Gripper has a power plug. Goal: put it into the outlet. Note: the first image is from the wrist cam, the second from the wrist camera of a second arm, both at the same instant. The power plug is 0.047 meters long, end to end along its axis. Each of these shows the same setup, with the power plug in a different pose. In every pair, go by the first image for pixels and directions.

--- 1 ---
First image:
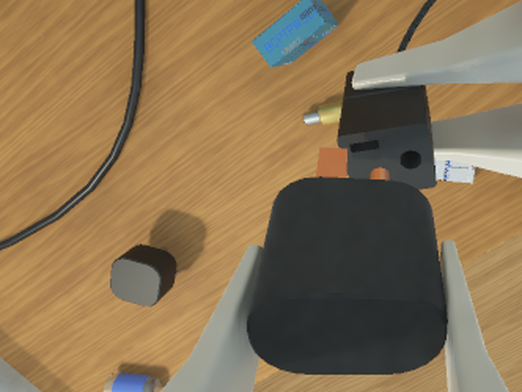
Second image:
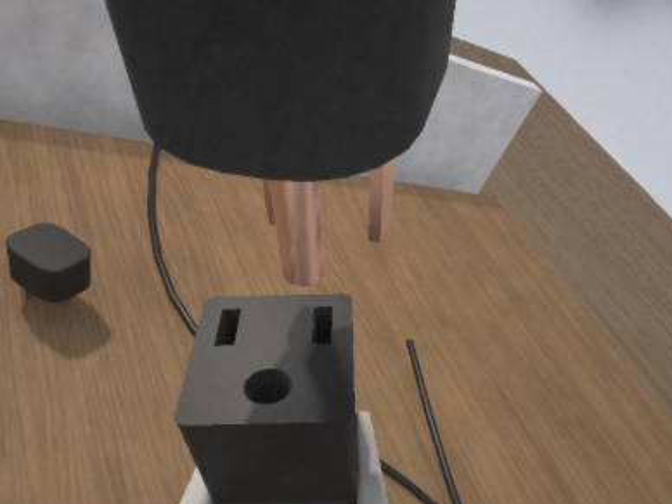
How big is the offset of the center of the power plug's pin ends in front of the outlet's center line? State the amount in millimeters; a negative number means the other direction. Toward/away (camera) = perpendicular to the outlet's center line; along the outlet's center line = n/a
+4.6
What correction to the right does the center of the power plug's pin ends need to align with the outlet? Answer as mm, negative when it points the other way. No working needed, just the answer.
+8.3
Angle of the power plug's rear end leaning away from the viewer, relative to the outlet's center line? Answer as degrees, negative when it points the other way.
-2

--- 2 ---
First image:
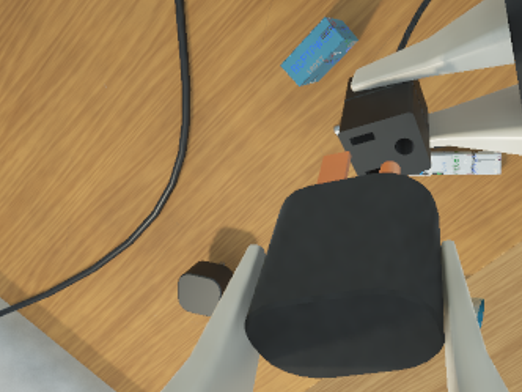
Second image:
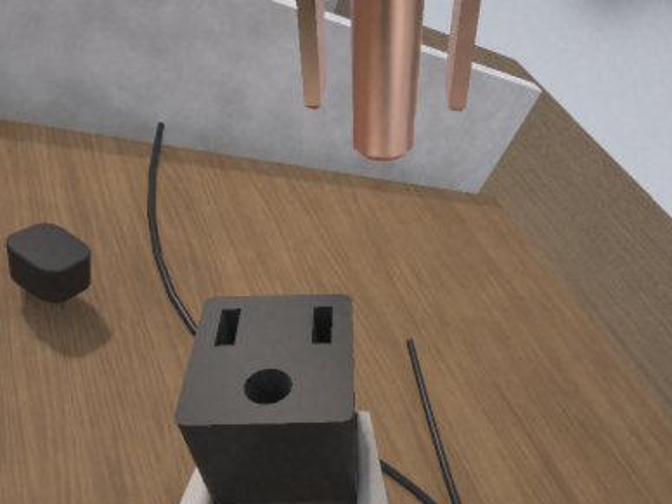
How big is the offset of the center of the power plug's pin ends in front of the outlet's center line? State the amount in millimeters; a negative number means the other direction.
+12.8
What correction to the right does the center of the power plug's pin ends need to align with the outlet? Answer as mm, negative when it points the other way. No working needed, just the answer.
+4.7
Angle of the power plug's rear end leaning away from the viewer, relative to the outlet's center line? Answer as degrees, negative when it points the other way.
0

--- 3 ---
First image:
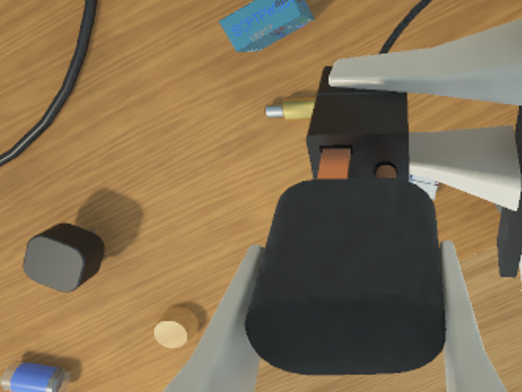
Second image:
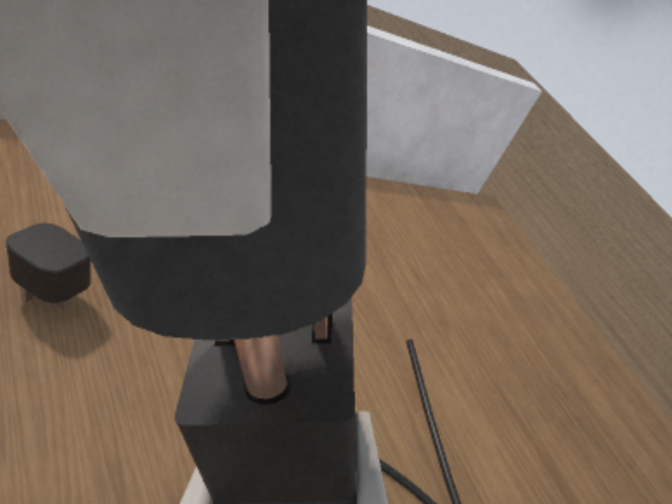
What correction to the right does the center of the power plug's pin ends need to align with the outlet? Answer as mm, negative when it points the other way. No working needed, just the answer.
-0.2
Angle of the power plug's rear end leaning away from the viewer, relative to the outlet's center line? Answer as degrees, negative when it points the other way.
0

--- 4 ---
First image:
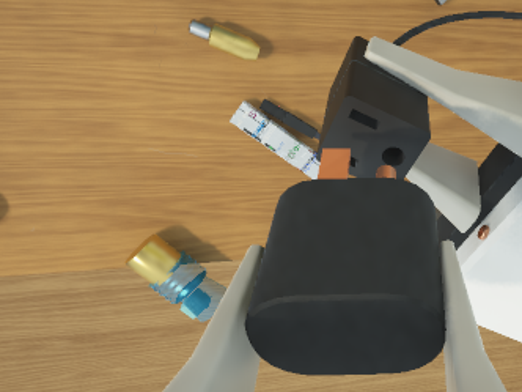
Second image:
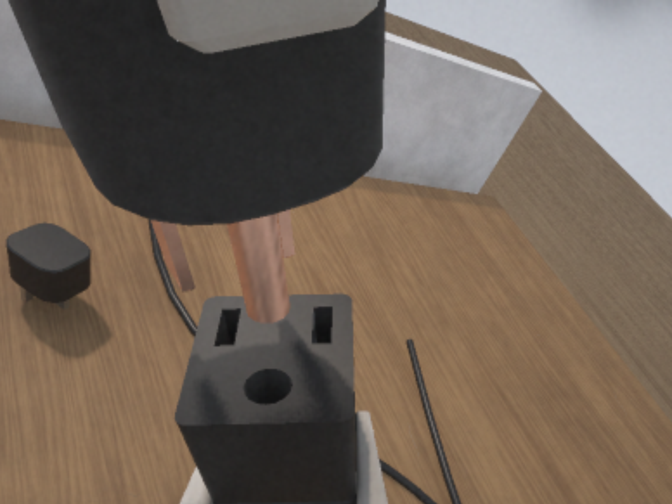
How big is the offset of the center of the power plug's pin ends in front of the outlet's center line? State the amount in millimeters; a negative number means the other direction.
-0.9
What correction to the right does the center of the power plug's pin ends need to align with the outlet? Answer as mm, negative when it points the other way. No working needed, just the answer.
+2.2
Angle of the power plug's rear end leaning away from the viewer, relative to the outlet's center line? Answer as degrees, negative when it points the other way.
0

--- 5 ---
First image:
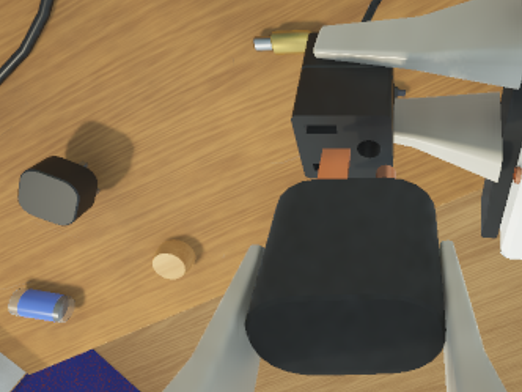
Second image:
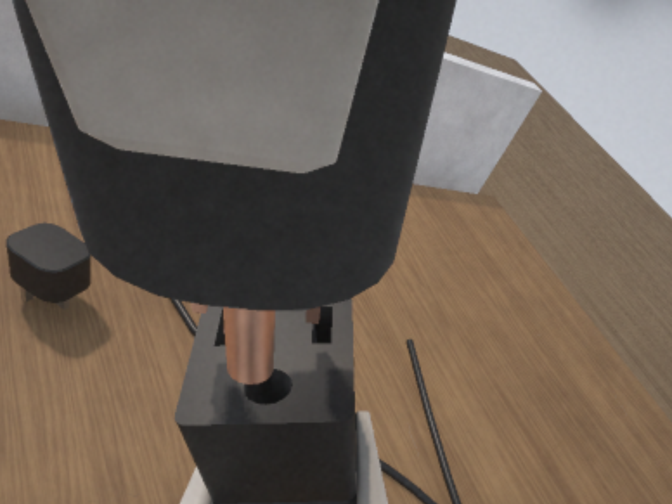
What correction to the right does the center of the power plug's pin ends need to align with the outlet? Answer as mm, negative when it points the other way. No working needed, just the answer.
-4.4
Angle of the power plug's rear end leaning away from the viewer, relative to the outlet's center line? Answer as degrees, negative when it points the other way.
-9
